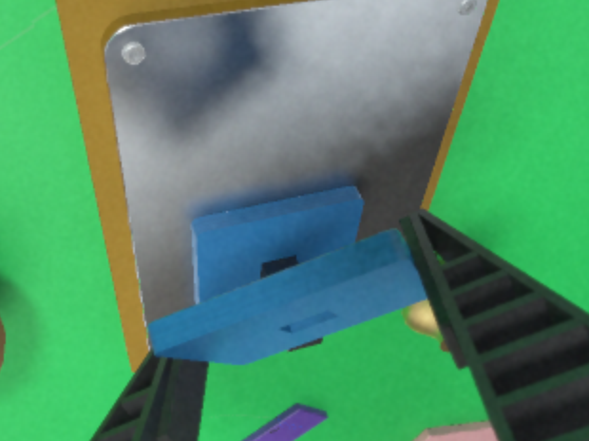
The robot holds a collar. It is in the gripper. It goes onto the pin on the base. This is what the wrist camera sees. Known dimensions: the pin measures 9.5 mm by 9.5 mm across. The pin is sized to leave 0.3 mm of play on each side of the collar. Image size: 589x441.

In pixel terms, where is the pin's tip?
(306, 337)
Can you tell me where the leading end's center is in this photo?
(300, 296)
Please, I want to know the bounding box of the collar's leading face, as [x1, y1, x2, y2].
[141, 225, 424, 343]
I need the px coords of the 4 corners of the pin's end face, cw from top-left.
(290, 332), (326, 323), (322, 343), (288, 352)
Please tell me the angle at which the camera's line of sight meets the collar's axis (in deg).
77.7
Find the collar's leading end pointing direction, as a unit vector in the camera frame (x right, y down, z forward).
[-0.30, -0.92, 0.27]
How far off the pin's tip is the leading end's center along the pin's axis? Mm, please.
16 mm
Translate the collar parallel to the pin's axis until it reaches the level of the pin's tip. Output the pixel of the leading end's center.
(273, 236)
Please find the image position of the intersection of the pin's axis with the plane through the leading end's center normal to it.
(329, 390)
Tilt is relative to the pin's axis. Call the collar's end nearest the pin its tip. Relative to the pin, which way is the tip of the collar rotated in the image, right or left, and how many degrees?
Right, 5.5 degrees
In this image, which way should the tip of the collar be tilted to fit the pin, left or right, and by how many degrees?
Left, 5.5 degrees
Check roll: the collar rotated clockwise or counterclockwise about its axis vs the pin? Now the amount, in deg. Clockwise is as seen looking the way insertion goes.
28.5° counterclockwise
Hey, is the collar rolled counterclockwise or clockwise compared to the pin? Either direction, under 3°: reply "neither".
Counterclockwise
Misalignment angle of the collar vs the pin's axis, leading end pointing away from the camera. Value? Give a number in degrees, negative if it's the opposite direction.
-19.7
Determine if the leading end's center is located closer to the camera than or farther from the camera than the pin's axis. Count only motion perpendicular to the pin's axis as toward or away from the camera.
Closer
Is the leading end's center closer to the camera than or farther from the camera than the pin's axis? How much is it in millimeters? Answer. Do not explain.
45 mm closer
